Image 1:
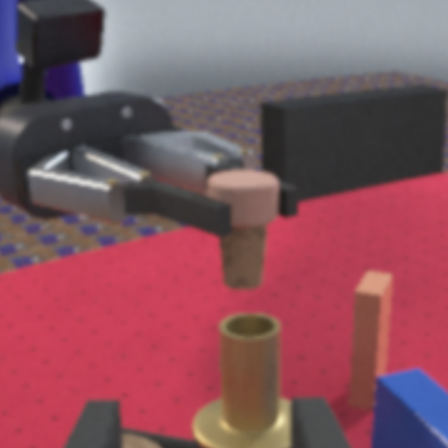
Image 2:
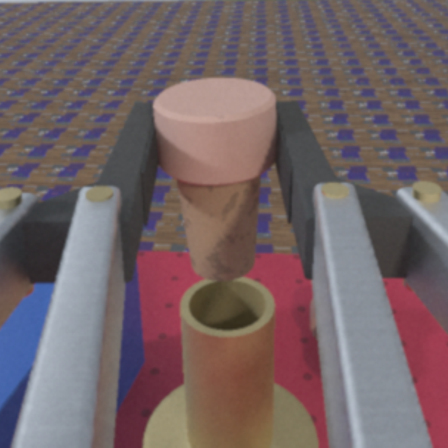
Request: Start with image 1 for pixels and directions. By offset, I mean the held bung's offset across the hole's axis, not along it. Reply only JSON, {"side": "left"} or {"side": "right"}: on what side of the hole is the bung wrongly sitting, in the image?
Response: {"side": "left"}

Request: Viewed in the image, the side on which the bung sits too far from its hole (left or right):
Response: Left

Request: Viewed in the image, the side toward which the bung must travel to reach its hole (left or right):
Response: Right

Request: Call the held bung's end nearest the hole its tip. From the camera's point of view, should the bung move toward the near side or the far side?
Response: Toward the near side.

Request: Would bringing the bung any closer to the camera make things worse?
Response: No
